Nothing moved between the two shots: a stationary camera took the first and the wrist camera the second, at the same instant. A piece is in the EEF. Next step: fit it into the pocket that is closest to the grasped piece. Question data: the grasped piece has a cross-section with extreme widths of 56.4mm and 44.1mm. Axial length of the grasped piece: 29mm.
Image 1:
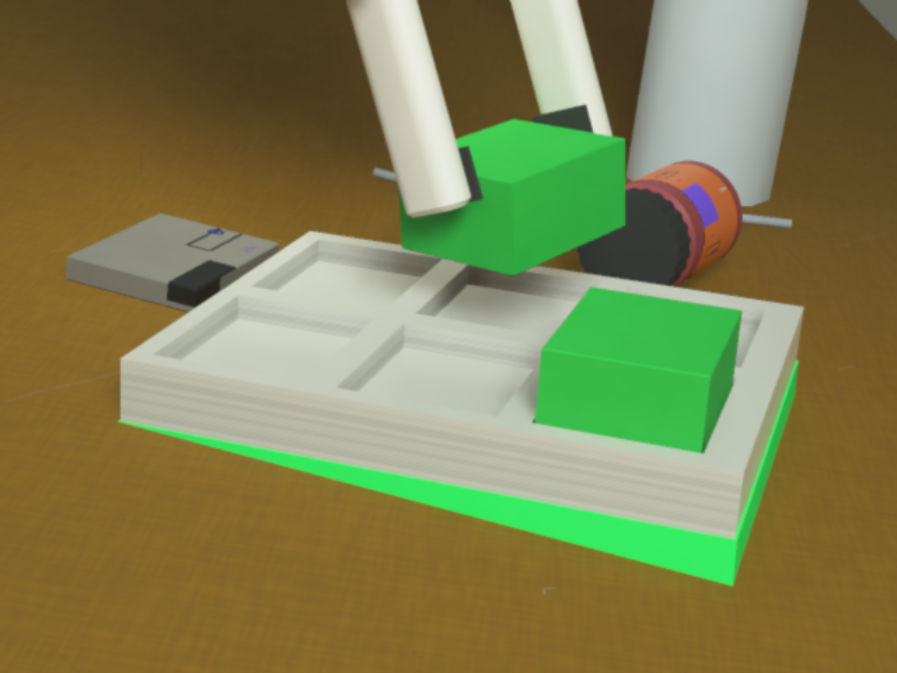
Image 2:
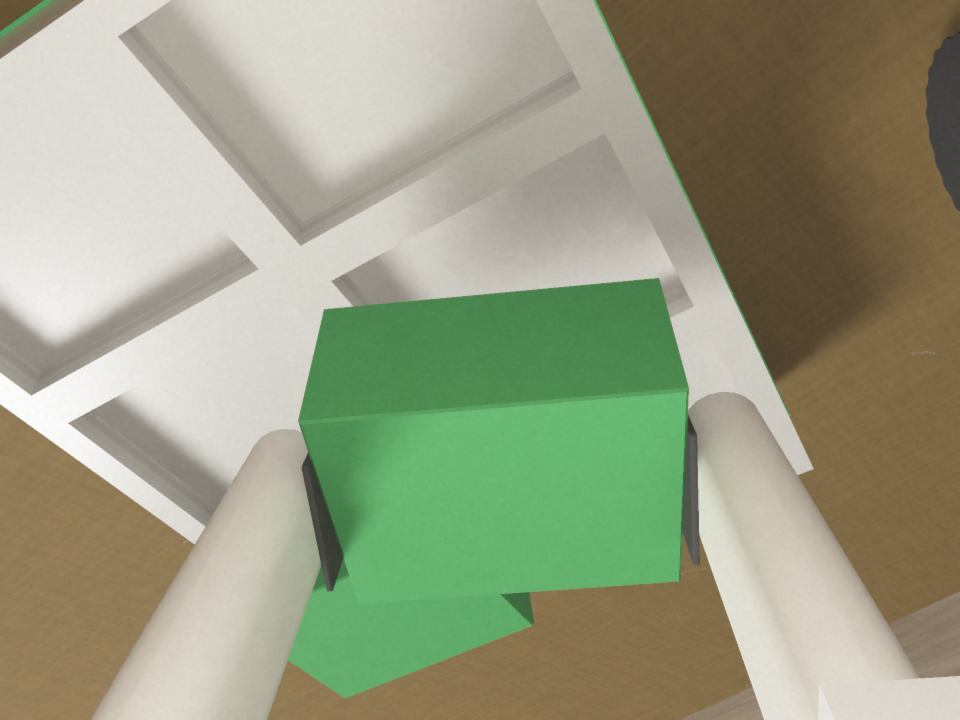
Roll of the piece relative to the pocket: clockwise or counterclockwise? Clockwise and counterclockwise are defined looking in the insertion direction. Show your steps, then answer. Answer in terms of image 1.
Across its leading end, its midline runs from (460, 225) to (571, 250)
Matched to the pocket, that would run from (447, 233) to (583, 242)
So it's rolled about 23° clockwise
Answer: Clockwise
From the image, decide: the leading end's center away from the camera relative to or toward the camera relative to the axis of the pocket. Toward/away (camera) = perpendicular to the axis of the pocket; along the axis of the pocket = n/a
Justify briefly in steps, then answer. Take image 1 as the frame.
Image 1: leading end at (514, 237), pocket at (511, 297)
Image 2: leading end at (502, 391), pocket at (519, 294)
Let g be the gap along the axis, d the offset away from image 1's camera, and s the offset to the right in image 1
s ≈ -0.4 mm
In image 1 it looks 18.8 mm out along the axis: 0.95 g + 0.32 d = 18.8
In image 2 it looks -6.6 mm across the axis (right is positive): 0.84 d + 0.54 s = -6.6
Solving: g = 22.3 mm, d = -7.6 mm
Answer: Toward
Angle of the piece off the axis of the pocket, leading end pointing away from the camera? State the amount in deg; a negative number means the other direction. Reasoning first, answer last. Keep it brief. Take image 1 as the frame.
If it were straight, the piece would be seen about 73° from end-on
It's seen about 71° from end-on
Its tail end leans 73 - 71 = 2° toward the camera, so its leading end points away from the camera
Answer: 2
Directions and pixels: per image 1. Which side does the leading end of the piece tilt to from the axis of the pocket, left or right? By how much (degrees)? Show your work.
Leading end at (514, 237)
20 mm back along its center line: (513, 175)
If it were straight, that would be at (519, 175)
The difference has a component of 6.3 px left
At about 3.25 px/mm, that's 6.3 / 3.25 = 1.9 mm
Its tail end leans asin(1.9 / 20) = 5° that way, so its leading end points right
Answer: 5 deg right
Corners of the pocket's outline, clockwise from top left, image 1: (415, 313), (469, 262), (600, 282), (558, 337)
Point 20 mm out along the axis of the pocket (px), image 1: (516, 238)
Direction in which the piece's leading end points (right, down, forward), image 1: [0.04, 0.93, 0.37]
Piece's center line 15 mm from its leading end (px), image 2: (503, 448)
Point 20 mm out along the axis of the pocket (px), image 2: (532, 360)
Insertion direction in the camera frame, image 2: [-0.10, -0.67, 0.74]
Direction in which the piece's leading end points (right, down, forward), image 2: [0.00, -0.64, 0.77]
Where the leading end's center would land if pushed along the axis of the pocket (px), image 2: (490, 315)
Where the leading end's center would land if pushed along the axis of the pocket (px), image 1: (509, 305)
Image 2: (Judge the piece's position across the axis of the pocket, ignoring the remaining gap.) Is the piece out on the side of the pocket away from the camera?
Yes
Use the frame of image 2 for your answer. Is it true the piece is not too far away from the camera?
No
